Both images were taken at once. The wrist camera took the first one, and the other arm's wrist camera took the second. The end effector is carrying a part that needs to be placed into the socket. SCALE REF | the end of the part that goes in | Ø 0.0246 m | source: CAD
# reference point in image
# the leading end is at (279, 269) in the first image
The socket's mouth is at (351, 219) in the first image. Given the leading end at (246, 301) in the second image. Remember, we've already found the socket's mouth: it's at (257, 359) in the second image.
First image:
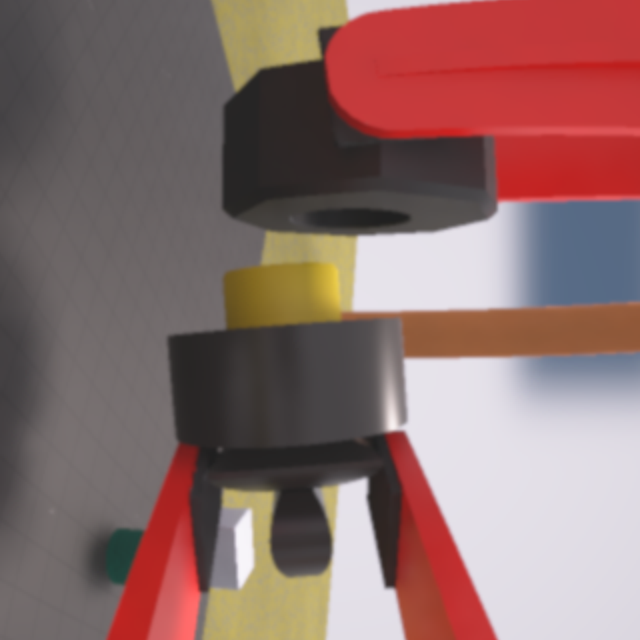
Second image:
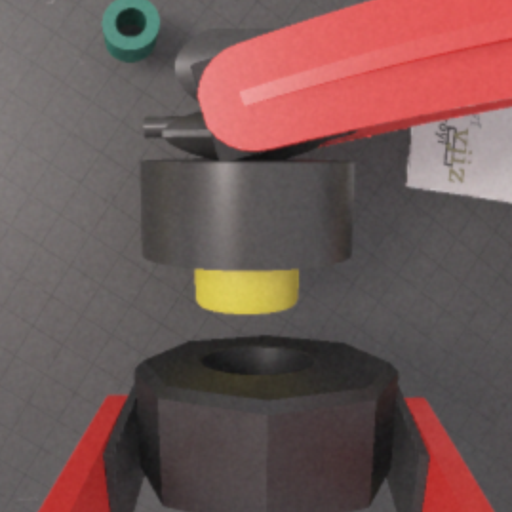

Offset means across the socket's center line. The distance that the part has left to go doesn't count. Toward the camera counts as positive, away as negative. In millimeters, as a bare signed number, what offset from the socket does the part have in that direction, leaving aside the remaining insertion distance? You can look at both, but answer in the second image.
-15
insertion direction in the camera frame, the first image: [-0.01, -1.00, -0.03]
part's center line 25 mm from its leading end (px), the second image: (247, 197)
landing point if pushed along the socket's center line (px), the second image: (246, 343)
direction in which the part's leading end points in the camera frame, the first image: [-0.08, -1.00, -0.04]

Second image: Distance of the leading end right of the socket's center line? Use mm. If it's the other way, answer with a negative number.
-2
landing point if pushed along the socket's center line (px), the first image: (279, 221)
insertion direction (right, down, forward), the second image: [-0.01, 0.98, 0.18]
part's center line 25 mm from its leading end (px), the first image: (288, 386)

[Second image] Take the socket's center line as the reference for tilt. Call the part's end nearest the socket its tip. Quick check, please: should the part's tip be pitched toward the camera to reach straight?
Yes
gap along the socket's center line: 10 mm
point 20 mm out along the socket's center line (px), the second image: (258, 269)
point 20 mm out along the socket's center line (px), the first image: (352, 314)
